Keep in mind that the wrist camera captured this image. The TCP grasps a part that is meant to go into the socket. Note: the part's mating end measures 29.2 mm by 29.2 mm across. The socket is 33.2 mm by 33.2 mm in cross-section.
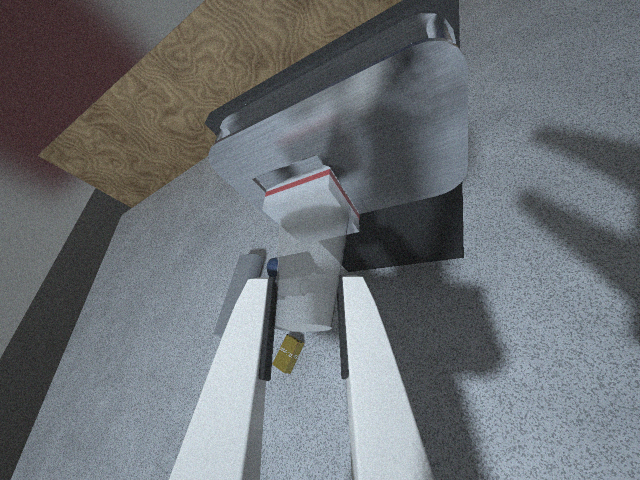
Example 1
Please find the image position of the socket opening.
(302, 192)

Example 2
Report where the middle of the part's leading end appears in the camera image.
(316, 183)

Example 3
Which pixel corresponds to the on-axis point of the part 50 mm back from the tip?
(305, 289)

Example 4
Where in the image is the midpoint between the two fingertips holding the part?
(306, 281)

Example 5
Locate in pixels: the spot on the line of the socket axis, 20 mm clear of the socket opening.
(297, 226)

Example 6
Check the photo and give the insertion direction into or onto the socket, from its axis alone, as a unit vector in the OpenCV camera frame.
[0.08, -0.87, 0.49]

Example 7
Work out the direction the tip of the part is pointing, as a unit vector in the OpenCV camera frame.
[0.07, -0.87, 0.49]

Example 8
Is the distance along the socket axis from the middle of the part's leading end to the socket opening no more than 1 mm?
No

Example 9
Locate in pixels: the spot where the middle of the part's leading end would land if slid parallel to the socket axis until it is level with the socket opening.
(317, 178)

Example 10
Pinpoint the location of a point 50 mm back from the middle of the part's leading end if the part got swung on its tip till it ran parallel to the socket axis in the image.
(305, 289)

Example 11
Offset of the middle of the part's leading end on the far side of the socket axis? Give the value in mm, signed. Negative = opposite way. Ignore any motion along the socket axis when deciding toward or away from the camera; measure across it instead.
-11

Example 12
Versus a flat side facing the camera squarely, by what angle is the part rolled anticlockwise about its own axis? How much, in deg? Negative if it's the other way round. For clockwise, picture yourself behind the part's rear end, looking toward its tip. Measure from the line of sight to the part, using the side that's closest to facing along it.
34

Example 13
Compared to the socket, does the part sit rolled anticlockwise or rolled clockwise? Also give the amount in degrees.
Anticlockwise, 1°

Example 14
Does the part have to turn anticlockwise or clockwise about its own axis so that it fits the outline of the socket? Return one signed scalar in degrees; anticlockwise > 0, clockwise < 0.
-1

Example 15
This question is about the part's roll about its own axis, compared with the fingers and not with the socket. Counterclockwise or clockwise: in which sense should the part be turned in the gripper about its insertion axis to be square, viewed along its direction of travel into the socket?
Clockwise

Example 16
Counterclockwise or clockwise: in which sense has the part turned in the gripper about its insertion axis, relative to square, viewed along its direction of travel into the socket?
Counterclockwise

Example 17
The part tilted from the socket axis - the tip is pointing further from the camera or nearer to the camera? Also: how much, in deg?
0°
